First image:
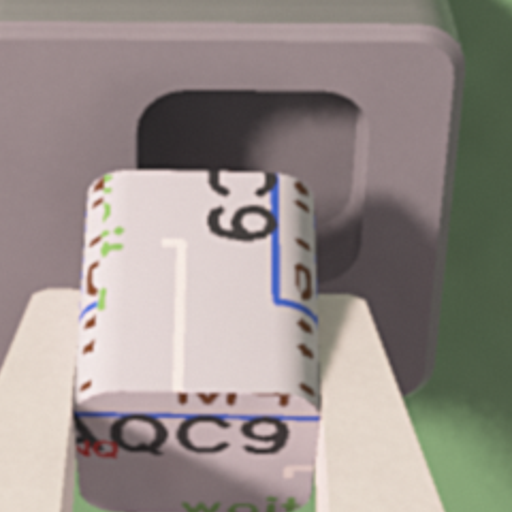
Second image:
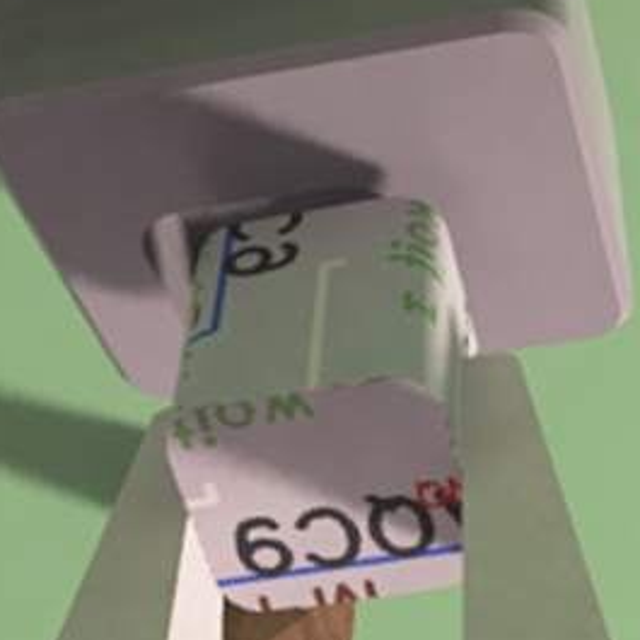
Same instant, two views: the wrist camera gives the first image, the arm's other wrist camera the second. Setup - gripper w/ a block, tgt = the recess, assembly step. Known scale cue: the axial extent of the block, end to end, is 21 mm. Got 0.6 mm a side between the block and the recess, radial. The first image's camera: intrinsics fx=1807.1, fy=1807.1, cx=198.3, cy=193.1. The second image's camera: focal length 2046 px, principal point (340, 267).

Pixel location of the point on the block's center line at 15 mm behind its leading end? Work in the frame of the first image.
(197, 394)

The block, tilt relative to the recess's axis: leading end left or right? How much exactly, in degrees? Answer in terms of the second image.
3 deg right

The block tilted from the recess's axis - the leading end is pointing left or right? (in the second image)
Right

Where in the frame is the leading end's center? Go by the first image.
(200, 240)

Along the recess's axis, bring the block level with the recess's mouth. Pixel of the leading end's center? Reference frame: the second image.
(340, 255)

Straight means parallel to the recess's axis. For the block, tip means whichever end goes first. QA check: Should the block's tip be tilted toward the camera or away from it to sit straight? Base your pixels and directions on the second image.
The tip should be tilted 19° toward the camera.

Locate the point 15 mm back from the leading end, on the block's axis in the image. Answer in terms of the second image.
(330, 445)

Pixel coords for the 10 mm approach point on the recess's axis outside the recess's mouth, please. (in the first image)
(255, 256)

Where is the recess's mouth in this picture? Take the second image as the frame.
(289, 276)

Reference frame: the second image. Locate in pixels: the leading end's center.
(340, 312)

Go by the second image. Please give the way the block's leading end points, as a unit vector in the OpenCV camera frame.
[0.05, -0.57, 0.82]

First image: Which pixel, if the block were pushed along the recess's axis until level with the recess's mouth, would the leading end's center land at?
(199, 207)

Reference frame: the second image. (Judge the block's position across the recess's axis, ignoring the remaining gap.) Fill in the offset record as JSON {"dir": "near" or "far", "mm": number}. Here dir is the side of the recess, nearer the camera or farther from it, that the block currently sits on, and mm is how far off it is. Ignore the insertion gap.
{"dir": "near", "mm": 3}

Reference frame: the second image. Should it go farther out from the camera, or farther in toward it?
Farther out from the camera, 3 mm.

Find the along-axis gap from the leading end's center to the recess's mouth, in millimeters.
5

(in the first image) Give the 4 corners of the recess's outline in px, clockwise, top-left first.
(135, 89), (372, 90), (358, 284), (136, 283)

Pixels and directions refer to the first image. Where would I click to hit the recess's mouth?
(250, 190)

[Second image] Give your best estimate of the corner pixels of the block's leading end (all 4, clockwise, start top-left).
(186, 232), (436, 187), (488, 388), (253, 426)

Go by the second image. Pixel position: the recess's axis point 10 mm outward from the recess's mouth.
(289, 388)
